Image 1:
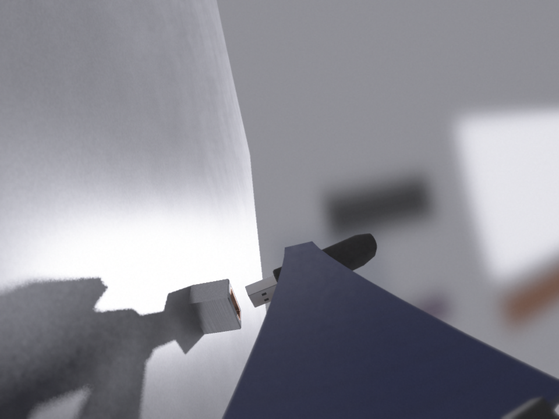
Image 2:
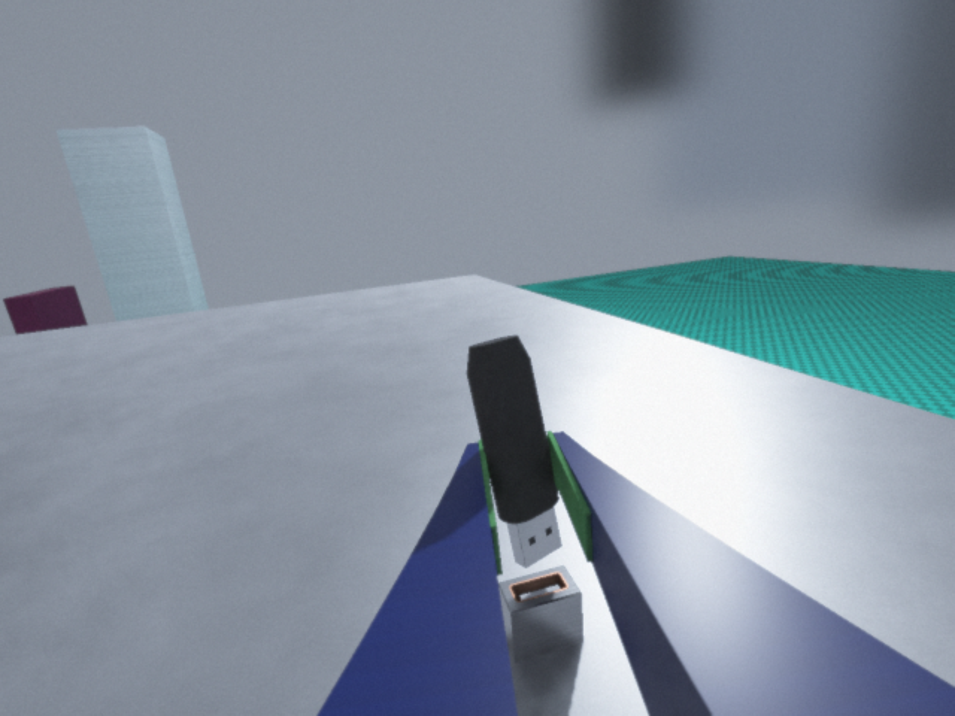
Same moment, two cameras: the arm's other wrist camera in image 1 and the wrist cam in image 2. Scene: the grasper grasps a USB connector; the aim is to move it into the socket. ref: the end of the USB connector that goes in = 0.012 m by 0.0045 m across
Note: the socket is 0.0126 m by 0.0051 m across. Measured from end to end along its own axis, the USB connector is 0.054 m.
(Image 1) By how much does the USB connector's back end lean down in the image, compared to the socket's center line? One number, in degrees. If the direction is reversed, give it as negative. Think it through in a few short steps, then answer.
Tip at (249,297)
50 mm back along its center line: (363,248)
If it were straight, that would be at (374,269)
The difference has a component of 23.5 px up in the image
At about 2.46 px/mm, that's 23.5 / 2.46 = 9.6 mm
Its back end leans asin(9.6 / 50) = 11° that way, so its tip points down in the image
So: -11
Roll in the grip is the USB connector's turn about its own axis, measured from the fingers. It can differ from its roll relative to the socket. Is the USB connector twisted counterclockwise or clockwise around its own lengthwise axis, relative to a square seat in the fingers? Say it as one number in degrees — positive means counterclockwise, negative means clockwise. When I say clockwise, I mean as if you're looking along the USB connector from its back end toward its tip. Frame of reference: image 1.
+30
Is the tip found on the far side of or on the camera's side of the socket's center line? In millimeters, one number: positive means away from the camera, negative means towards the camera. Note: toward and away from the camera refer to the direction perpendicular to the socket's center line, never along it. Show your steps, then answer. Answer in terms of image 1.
Image 1: tip at (249,297), socket at (235,304)
Image 2: tip at (539,554), socket at (538,586)
Let g be the gap along the axis, d the offset away from image 1's camera, and s the offset downward in image 1
s ≈ -1.5 mm
In image 1 it looks 5.9 mm out along the axis: 0.98 g + 0.19 d = 5.9
In image 2 it looks 7.1 mm out along the axis: 0.74 g + 0.61 d - 0.29 s = 7.1
Solving: g = 5.1 mm, d = 4.7 mm
So: +4.7
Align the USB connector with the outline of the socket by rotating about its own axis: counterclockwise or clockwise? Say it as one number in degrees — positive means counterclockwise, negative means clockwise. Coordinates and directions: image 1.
-20
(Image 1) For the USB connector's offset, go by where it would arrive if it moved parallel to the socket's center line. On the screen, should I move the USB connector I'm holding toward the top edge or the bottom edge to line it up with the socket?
bottom
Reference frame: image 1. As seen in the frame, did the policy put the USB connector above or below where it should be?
Above
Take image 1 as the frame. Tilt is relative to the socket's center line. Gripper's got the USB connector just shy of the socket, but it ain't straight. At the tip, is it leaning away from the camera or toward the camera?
Toward
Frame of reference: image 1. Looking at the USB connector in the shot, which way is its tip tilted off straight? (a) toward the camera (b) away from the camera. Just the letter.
a
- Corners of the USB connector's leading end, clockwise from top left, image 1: (244,286), (251,298), (254,308), (248,296)
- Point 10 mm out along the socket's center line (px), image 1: (261,299)
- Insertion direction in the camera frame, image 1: [-0.98, 0.20, -0.02]
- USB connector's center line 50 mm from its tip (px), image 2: (497,356)
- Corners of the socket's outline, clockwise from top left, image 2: (510,586), (558,572), (567,587), (517,601)
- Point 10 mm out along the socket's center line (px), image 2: (536,551)
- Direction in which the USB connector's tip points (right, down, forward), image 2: [0.21, 0.97, 0.12]
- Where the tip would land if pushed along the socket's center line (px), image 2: (540,572)
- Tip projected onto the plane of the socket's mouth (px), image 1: (236,299)
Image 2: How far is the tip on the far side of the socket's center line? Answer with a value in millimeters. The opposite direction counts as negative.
+4.9
